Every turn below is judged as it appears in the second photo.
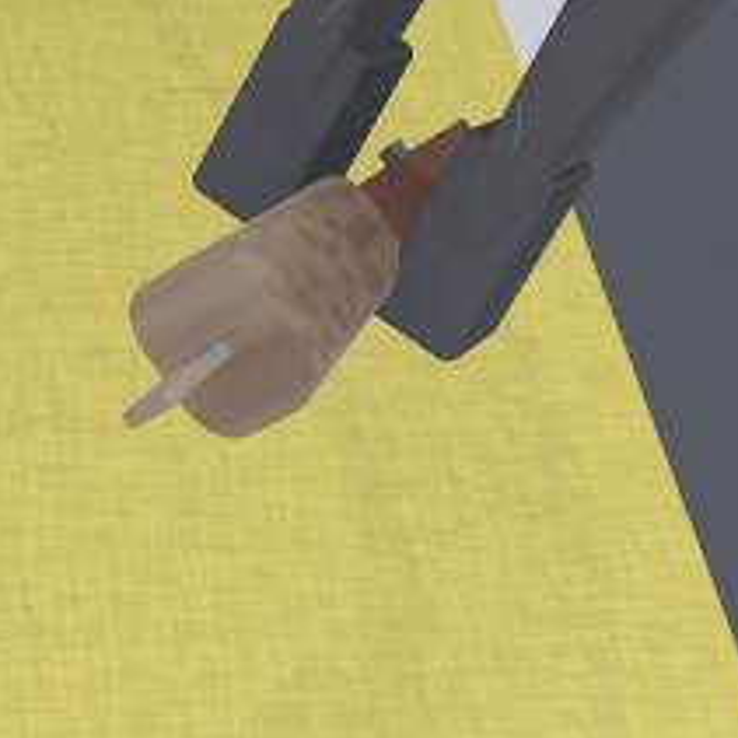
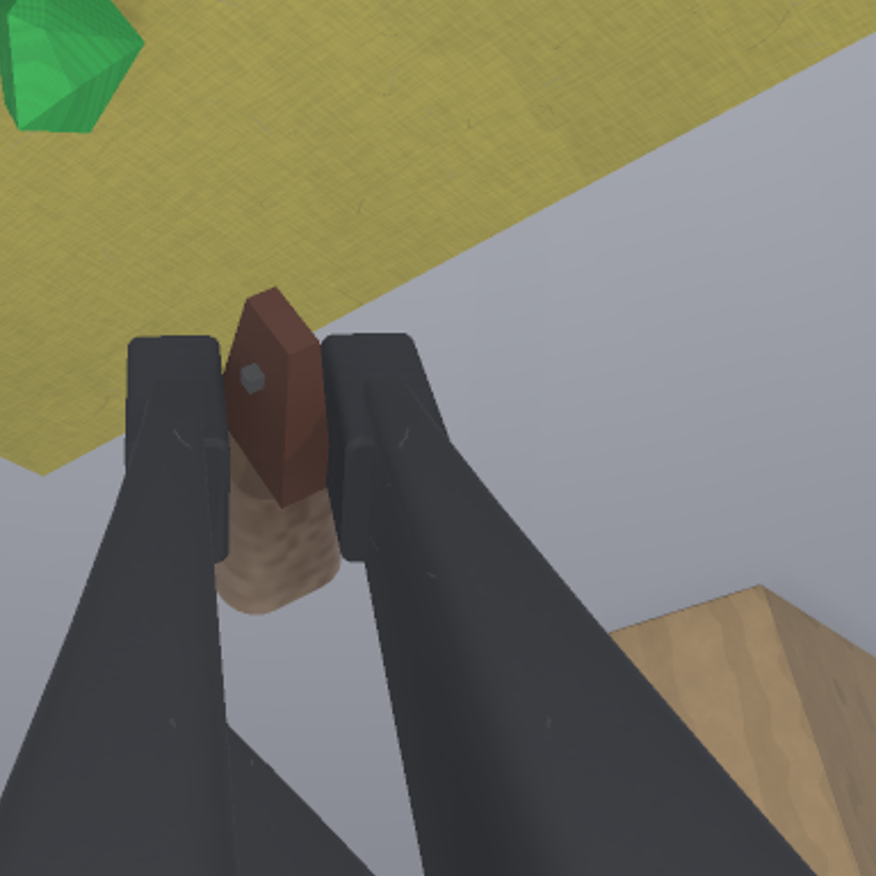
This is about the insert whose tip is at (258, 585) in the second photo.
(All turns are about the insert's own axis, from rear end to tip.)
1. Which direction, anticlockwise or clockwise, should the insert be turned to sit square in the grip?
clockwise
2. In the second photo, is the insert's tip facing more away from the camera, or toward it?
away
